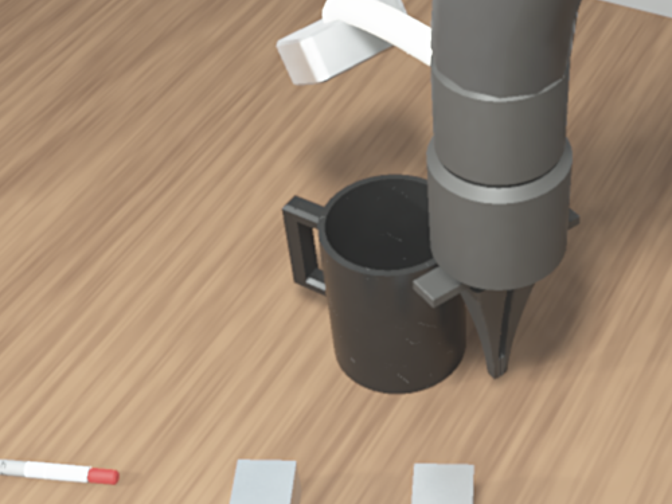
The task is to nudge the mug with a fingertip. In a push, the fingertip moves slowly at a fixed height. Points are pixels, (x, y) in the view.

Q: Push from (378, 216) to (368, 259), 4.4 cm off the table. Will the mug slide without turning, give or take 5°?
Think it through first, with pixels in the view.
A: In the view, it goes mostly down.
The center of mass is at (385, 289). Projected to the push's height, it's at (385, 282).
The push's line passes left of the center of mass.
Pushing down, left of the center of mass, turns it counterclockwise.
Answer: No.
